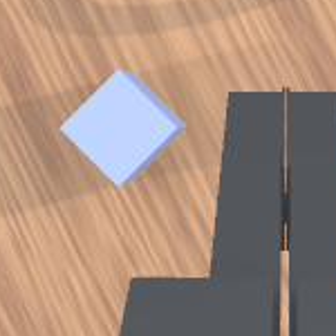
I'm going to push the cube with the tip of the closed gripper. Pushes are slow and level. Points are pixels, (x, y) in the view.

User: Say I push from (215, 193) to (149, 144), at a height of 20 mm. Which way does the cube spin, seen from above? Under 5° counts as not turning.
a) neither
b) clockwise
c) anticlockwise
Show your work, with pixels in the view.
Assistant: In the view, it goes mostly left.
The center of mass is at (126, 127).
The push's line passes through the center of mass.
Pushing left, through the center of mass, slides it with almost no turn.
Answer: a
